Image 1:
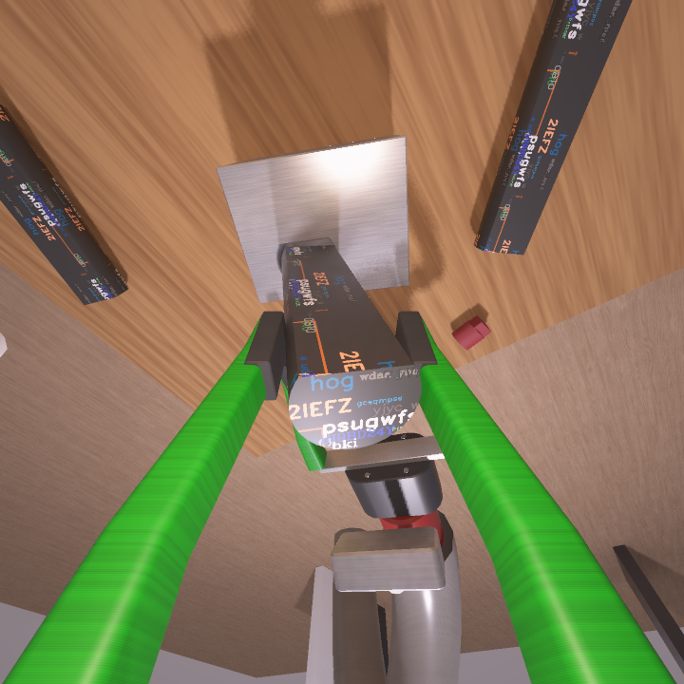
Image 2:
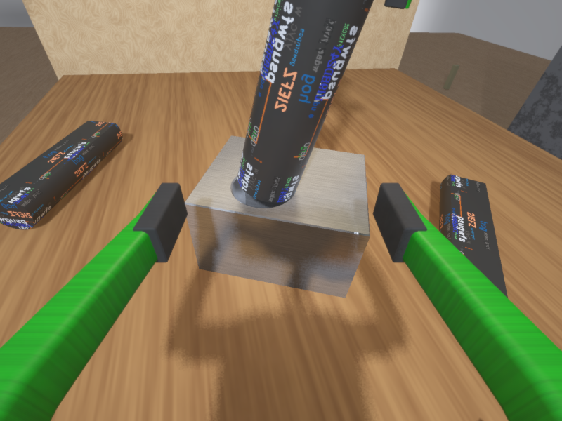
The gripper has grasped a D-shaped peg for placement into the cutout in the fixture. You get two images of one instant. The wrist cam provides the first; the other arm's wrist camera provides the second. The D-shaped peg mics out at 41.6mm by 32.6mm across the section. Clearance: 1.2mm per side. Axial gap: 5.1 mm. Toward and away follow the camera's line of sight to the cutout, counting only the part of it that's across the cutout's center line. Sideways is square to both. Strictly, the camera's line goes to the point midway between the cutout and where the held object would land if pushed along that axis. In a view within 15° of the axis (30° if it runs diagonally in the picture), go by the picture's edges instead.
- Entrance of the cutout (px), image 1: (307, 259)
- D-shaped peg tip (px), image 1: (310, 262)
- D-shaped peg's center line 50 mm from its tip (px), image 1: (318, 287)
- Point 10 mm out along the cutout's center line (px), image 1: (305, 264)
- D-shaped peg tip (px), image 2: (267, 182)
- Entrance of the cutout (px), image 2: (263, 186)
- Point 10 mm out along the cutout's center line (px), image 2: (263, 175)
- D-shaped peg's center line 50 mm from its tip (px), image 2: (287, 115)
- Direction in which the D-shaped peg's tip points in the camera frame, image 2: [-0.27, 0.70, 0.66]
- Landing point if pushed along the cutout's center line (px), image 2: (266, 187)
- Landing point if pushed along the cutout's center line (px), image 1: (311, 260)
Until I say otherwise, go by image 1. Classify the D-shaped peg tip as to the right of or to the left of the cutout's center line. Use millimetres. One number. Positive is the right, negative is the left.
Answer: 3
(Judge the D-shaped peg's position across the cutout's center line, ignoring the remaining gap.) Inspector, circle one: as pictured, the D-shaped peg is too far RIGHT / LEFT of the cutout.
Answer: Right
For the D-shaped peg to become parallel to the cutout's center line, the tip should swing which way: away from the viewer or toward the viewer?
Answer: Toward
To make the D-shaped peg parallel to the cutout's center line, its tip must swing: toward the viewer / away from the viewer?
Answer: Toward
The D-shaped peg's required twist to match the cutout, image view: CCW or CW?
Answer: CCW
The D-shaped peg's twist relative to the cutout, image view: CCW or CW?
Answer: CW
